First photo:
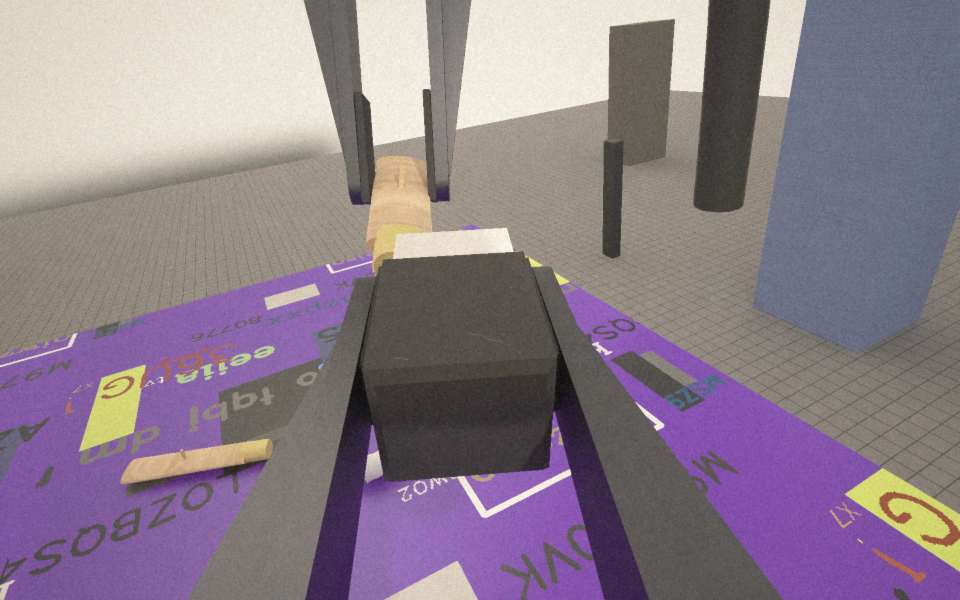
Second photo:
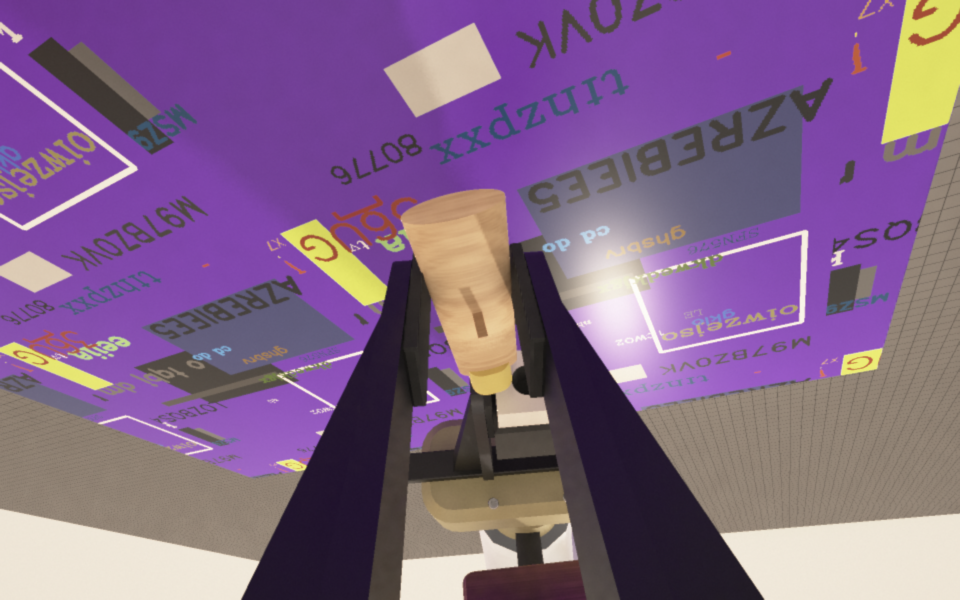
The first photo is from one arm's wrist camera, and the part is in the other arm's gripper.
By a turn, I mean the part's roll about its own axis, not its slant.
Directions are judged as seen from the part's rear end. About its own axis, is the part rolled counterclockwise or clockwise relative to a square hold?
counterclockwise
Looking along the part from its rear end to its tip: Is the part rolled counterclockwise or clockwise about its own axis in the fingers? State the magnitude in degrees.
counterclockwise, 8°
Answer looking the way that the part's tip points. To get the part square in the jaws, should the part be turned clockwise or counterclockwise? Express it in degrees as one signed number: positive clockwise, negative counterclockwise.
8
